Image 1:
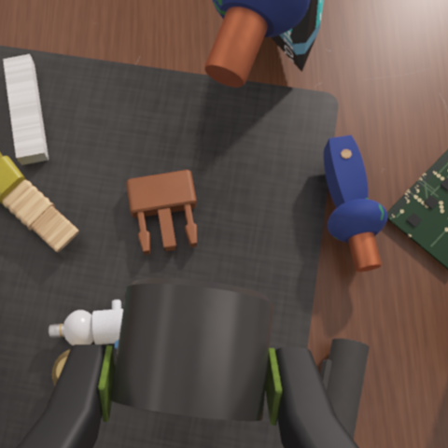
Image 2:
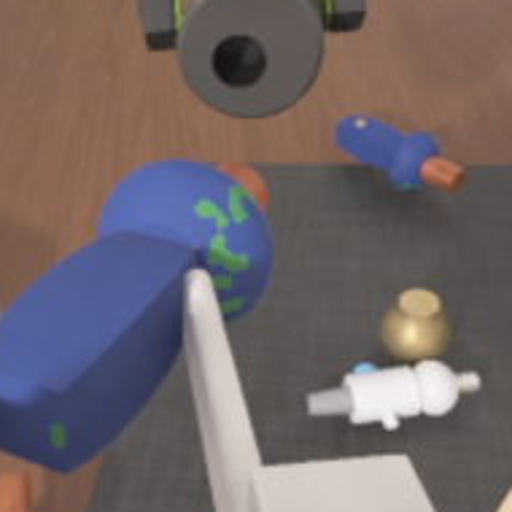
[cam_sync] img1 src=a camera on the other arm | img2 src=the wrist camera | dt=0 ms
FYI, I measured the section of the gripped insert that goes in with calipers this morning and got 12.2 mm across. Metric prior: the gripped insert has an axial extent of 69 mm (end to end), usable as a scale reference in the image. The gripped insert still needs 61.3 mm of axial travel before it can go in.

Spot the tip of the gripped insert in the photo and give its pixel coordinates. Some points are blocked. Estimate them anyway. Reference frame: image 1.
[224, 76]
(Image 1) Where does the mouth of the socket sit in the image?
[209, 294]
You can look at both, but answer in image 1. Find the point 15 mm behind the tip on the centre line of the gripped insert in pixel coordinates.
[244, 25]
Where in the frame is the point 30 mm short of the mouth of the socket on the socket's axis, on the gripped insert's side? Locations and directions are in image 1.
[222, 182]
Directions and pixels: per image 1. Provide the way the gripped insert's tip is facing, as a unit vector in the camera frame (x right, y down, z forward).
[-0.38, 0.92, 0.04]
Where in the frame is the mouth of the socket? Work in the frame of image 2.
[239, 61]
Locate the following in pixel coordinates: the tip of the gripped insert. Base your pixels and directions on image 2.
[236, 193]
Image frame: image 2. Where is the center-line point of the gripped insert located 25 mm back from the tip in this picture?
[182, 249]
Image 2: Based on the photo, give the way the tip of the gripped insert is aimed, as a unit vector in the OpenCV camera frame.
[0.39, -0.44, 0.81]
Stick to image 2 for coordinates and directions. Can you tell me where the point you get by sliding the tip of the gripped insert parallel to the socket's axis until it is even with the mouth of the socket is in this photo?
[251, 67]
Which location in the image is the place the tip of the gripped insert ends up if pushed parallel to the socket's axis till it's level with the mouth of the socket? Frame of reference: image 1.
[198, 293]
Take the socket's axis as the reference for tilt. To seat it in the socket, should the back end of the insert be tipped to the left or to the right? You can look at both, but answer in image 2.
right
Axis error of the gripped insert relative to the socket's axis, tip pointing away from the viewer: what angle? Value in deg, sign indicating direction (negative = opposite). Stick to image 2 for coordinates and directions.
7
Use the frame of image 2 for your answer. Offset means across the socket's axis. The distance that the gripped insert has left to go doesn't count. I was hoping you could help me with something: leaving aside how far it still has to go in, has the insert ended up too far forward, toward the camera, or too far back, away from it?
back
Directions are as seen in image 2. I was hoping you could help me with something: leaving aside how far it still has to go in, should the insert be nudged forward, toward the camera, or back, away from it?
forward
